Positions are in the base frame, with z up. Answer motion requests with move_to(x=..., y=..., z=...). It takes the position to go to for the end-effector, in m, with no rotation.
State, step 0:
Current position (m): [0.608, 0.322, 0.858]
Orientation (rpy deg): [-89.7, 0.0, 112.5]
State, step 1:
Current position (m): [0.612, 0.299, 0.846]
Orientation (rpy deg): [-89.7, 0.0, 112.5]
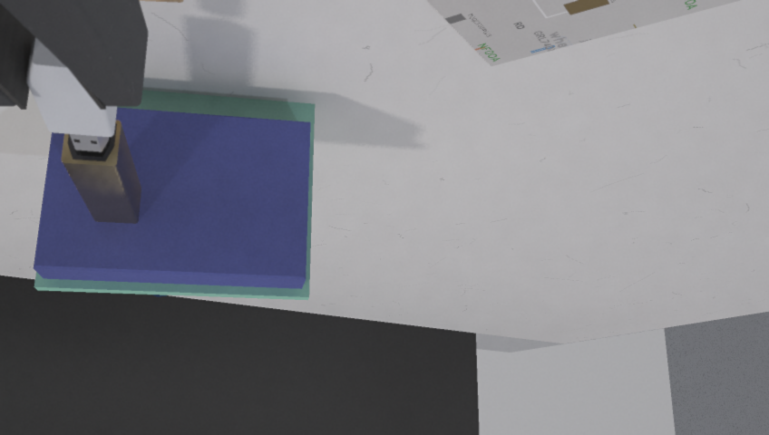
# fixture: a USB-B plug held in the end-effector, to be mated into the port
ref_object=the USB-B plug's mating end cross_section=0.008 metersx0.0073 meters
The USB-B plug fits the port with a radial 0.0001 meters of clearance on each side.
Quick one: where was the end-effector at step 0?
[0.608, 0.322, 0.858]

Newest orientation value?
[-89.7, 0.0, 112.5]
